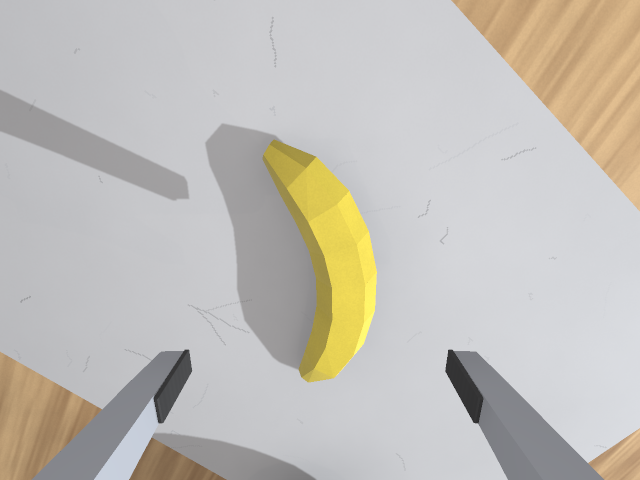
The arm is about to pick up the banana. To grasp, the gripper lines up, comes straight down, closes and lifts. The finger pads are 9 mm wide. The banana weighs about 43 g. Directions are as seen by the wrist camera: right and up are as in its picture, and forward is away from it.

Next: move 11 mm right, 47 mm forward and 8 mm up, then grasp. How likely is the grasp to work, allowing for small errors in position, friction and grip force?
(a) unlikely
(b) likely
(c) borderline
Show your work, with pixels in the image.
Open fingertips: (255, 305) and (430, 305)
Their height above the table: 8 mm
Way in: clear.
The fingers overlap it by 16 mm from their tips.
Width at the pads: 27 mm
Once gripped, the pads press on it about 5° from head-on.
Weight: about 43 g
Center of mass: (332, 275), 17 mm horizontally from the middle of where it's gripped
The pads can hold that.
Answer: b
